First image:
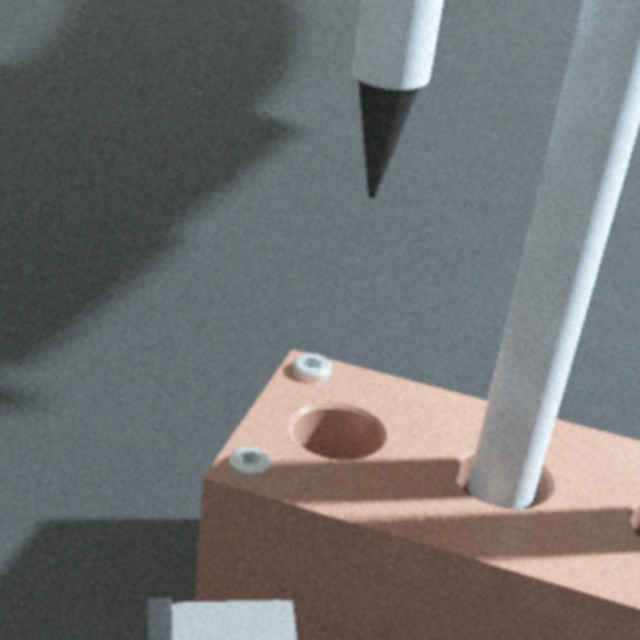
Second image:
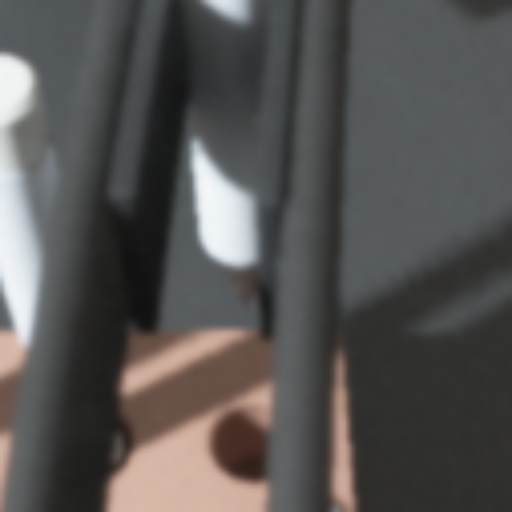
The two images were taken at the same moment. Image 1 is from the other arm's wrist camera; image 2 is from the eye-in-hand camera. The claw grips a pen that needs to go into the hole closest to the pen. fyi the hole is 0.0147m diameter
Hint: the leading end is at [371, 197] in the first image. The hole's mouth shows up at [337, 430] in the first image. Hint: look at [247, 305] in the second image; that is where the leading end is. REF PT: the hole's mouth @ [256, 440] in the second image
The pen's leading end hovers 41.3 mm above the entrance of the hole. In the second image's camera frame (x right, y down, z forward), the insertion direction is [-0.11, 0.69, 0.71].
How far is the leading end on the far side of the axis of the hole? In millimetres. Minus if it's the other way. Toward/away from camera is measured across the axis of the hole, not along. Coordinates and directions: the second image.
0

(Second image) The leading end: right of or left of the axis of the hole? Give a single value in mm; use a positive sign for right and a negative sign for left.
0
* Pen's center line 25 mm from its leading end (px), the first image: [398, 19]
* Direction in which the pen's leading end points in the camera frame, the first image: [-0.06, 0.78, 0.62]
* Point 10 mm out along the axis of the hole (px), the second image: [253, 412]
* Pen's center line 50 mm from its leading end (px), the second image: [233, 58]
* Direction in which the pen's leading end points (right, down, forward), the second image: [-0.10, 0.69, 0.71]
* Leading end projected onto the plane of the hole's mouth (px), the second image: [256, 440]
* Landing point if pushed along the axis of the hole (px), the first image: [336, 430]

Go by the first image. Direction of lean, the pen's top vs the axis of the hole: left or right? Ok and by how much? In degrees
0 degrees
